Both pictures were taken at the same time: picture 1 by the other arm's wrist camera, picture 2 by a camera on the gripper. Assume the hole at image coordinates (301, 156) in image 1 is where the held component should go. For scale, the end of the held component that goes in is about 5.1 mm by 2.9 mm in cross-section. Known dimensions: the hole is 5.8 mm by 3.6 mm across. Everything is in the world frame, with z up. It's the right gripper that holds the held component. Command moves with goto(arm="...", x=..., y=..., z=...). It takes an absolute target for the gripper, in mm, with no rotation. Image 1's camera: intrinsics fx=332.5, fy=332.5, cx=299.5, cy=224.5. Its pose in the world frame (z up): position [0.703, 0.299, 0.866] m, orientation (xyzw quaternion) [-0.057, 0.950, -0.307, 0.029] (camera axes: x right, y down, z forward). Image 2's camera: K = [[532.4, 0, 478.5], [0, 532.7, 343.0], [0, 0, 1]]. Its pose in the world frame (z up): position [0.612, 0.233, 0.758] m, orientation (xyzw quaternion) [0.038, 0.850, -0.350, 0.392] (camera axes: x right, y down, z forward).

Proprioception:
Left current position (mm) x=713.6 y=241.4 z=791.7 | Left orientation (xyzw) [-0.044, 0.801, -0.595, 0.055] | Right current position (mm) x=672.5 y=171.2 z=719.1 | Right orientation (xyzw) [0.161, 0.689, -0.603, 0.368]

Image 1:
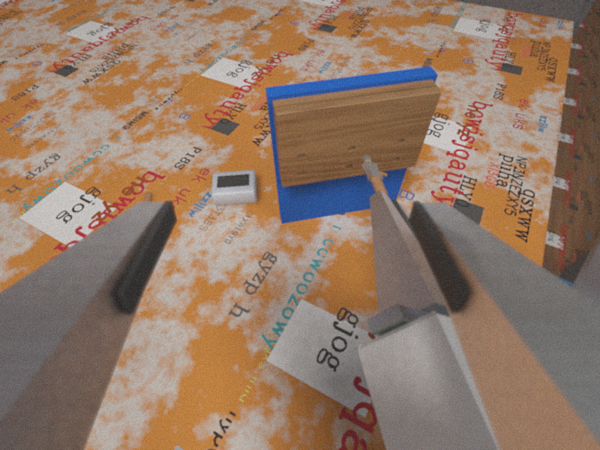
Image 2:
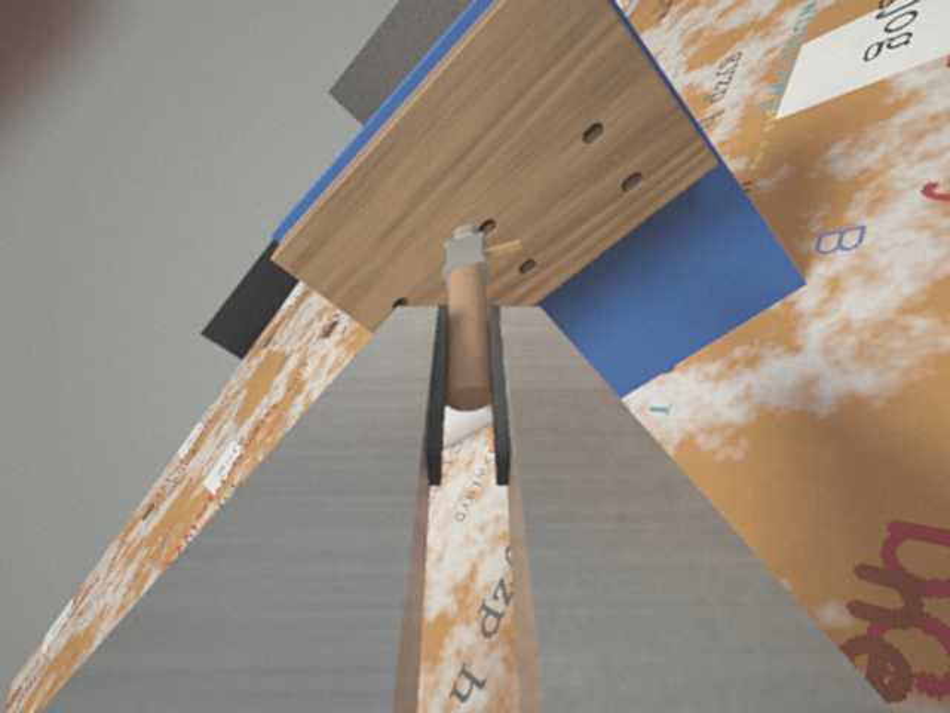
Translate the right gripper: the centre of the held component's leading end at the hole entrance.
goto(arm="right", x=714.7, y=164.1, z=708.7)
